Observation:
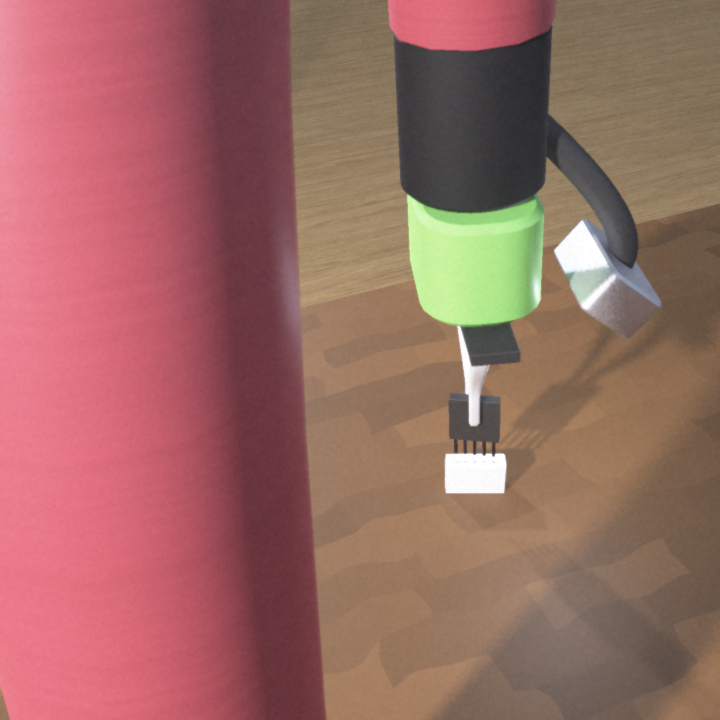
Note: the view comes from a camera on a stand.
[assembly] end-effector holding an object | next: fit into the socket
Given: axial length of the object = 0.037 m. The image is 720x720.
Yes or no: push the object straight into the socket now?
No. Tilt the object's tail end 2° right, pivoting on its tip. Turn it 11° counterclockwise, as seen from its tail end. Shift the object 1 mm right and 3 mm to the far side. Then slide it straight in.
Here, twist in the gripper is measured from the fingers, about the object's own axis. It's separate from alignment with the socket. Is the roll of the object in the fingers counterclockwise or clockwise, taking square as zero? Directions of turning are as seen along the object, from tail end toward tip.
Clockwise
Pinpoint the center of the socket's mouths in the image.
(475, 461)
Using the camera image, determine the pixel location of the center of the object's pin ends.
(474, 454)
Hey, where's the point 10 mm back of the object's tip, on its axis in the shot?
(474, 439)
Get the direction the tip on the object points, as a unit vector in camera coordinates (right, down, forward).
[0.07, 0.84, 0.54]
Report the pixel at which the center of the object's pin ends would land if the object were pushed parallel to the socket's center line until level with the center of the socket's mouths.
(474, 464)
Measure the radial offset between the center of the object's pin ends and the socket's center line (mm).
3
